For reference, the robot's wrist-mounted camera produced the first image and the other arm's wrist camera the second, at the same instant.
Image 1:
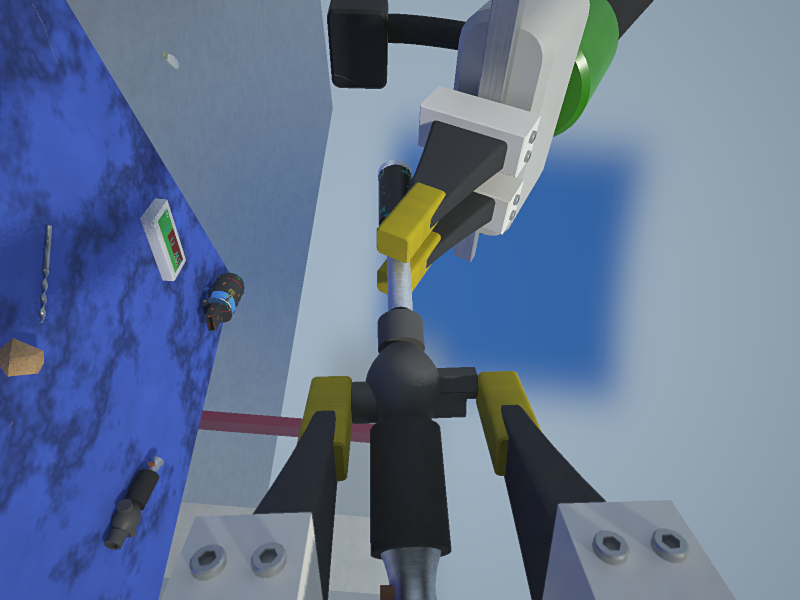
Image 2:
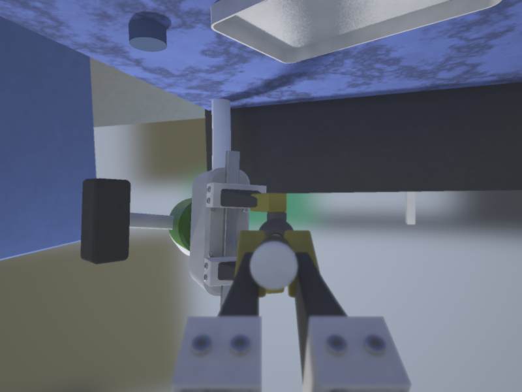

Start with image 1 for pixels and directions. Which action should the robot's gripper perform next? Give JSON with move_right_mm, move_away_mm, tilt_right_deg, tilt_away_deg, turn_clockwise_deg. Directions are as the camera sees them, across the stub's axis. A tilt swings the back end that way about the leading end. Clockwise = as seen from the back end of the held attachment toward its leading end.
{"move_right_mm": 0.2, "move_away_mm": -0.1, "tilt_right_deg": 0, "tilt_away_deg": 0, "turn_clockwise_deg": 0}
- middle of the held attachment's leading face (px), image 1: (400, 321)
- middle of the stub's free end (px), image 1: (400, 314)
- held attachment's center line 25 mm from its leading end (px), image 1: (403, 398)
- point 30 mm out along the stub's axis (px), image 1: (404, 407)
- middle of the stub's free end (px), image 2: (275, 242)
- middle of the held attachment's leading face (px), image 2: (275, 241)
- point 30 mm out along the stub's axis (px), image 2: (276, 236)
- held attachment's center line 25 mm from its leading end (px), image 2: (276, 236)
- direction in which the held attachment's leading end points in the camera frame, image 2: [-0.05, -0.05, -1.00]
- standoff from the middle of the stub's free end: 3 mm
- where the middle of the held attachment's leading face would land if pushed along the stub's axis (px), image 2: (275, 241)
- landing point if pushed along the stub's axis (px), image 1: (399, 314)
